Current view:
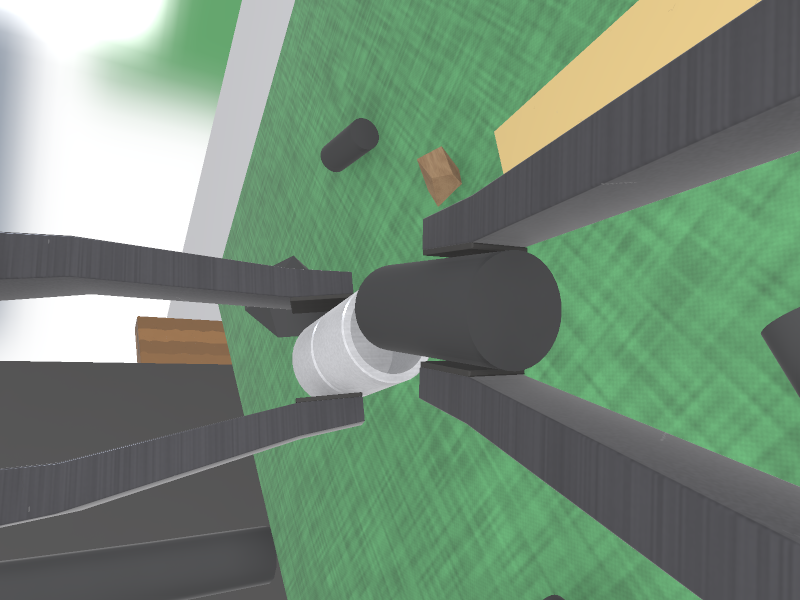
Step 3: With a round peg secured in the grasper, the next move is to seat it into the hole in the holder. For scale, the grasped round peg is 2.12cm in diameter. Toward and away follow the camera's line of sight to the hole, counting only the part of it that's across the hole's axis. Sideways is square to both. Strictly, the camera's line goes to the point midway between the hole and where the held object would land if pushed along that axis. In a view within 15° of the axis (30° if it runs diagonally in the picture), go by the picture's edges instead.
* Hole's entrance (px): [389, 331]
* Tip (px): [394, 307]
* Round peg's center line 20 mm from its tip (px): [437, 308]
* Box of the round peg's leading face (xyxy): [355, 265, 430, 350]
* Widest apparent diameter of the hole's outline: 86 px
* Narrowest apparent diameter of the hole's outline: 71 px
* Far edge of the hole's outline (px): [419, 314]
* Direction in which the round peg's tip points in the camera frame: [-0.48, 0.00, 0.88]
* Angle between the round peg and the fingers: 0°
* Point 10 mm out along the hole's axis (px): [409, 320]
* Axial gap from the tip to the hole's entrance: 5 mm
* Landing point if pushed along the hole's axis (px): [385, 313]
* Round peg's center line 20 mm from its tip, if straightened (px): [439, 280]
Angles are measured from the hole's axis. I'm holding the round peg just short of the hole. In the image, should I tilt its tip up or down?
Down
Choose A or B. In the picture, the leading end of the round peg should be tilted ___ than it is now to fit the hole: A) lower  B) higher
A
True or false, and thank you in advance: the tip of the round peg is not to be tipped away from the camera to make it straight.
True
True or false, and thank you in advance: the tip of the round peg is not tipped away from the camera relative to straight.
False
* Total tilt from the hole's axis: 18°
